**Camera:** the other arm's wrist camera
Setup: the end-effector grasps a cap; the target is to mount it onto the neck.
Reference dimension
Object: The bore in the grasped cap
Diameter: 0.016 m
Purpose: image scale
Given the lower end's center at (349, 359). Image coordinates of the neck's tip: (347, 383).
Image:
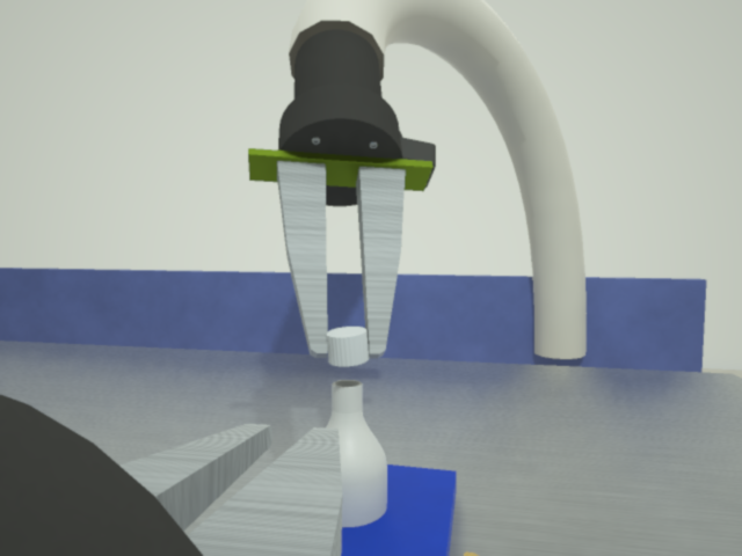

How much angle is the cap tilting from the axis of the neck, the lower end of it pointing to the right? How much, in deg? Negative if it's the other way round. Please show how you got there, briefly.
Lower end at (349, 359)
10 mm back along its center line: (347, 340)
If it were straight, that would be at (349, 340)
The difference has a component of 1.8 px to the left
At about 1.99 px/mm, that's 1.8 / 1.99 = 0.9 mm
Its back end leans asin(0.9 / 10) = 5° that way, so its lower end points to the right
Answer: 5
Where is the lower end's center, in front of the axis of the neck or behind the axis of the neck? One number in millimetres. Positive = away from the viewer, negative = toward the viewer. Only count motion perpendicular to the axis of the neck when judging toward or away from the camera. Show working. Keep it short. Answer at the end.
Lower end at (349, 359), neck at (347, 383)
Gap along the axis ≈ 13.7 mm
Pushed straight on, it lands at (348, 386)
Its miss has a component of 3.2 px toward the viewer
Scale that way ≈ 0.54 px/mm
Offset = 3.2 / 0.54 = 5.9 mm
Answer: -5.9
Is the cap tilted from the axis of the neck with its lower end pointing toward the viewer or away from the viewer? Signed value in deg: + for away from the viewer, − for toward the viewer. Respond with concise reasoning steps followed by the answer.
If it were straight, the cap would be seen about 77° from end-on
It's seen about 72° from end-on
Its back end leans 77 - 72 = 5° toward the viewer, so its lower end points away from the viewer
Answer: 5
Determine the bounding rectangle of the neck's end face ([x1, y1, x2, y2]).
[332, 379, 362, 387]
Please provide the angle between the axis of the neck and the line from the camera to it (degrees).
74 deg
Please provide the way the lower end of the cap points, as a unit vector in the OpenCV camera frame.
[0.08, 0.98, 0.16]
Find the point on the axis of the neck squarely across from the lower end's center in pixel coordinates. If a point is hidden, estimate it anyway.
(347, 357)
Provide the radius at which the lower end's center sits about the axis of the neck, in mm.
6.0 mm
